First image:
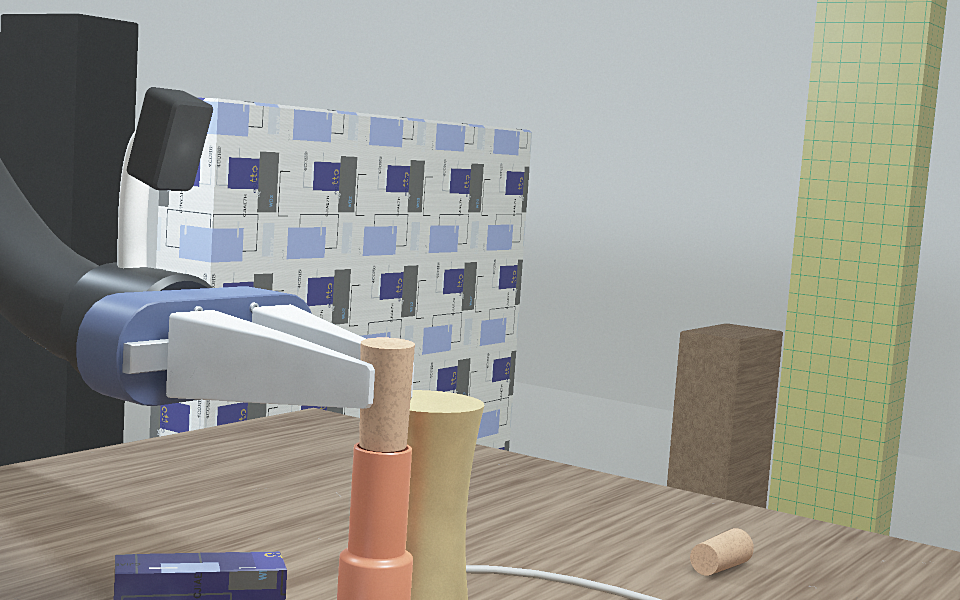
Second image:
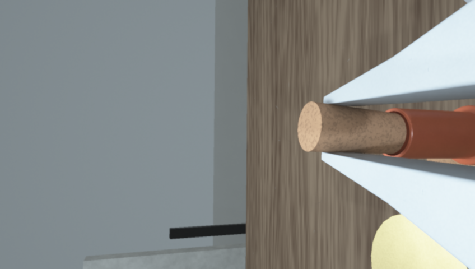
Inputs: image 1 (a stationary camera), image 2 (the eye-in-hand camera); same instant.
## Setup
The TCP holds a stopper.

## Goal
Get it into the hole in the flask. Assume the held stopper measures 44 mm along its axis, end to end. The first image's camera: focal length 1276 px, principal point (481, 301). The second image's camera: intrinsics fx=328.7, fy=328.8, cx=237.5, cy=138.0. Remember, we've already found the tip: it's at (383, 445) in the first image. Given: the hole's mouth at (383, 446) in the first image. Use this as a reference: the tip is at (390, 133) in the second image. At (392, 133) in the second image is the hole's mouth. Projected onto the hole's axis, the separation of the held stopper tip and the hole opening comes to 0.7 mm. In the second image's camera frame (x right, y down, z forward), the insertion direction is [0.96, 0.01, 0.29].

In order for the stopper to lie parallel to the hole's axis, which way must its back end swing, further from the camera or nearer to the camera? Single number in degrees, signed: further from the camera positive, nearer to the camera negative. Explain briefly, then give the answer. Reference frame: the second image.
If it were straight, the stopper would be seen about 48° from end-on
It's seen about 50° from end-on
Its back end leans 50 - 48 = 2° further from the camera, so its tip points nearer to the camera
=> -2

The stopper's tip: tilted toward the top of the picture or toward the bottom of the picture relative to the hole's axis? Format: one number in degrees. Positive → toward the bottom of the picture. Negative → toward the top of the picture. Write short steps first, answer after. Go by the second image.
Tip at (390, 133)
30 mm back along its center line: (336, 128)
If it were straight, that would be at (337, 132)
The difference has a component of 3.3 px toward the top of the picture
At about 2.16 px/mm, that's 3.3 / 2.16 = 1.5 mm
Its back end leans asin(1.5 / 30) = 3° that way, so its tip points toward the bottom of the picture
=> 3

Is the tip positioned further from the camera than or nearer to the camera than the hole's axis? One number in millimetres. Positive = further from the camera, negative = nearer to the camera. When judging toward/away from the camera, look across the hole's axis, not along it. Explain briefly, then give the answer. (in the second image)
The second image: tip at (390, 133), hole at (392, 133)
The first image: tip at (383, 445), hole at (383, 446)
Let g be the gap along the axis, d the offset away from the second image's camera, and s the offset downward in the second image
s ≈ 0.0 mm
In the second image it looks 0.5 mm out along the axis: 0.75 g + 0.67 d = 0.5
In the first image it looks 0.7 mm out along the axis: 0.97 g - 0.15 d + 0.18 s = 0.7
Solving: g = 0.7 mm, d = -0.1 mm
=> -0.1
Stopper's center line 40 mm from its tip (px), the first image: (387, 353)
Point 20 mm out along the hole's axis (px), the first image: (385, 400)
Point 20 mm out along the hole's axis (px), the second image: (357, 132)
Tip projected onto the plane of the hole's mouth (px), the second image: (392, 133)
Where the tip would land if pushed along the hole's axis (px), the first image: (382, 446)
